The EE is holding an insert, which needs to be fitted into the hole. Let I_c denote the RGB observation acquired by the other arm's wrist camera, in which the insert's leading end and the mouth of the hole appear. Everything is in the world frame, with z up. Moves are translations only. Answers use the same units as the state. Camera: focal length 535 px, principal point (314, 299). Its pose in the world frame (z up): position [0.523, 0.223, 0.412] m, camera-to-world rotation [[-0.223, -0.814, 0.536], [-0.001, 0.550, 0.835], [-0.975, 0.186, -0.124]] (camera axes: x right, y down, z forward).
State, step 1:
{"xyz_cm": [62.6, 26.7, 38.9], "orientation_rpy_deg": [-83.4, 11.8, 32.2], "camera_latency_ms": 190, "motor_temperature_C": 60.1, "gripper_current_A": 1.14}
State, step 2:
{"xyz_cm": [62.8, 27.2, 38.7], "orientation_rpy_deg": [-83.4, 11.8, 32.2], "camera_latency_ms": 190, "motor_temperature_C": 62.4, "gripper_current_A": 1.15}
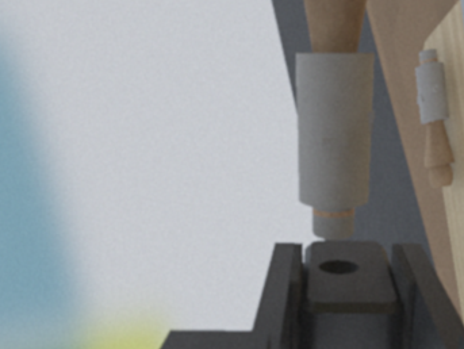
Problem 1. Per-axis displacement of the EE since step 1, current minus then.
[0.2, 0.5, -0.2]
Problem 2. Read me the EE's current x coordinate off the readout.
62.8
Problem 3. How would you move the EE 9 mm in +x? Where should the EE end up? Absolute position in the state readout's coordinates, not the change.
[63.7, 27.2, 38.7]
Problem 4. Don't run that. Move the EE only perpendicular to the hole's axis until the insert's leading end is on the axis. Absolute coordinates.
[63.2, 27.5, 38.4]
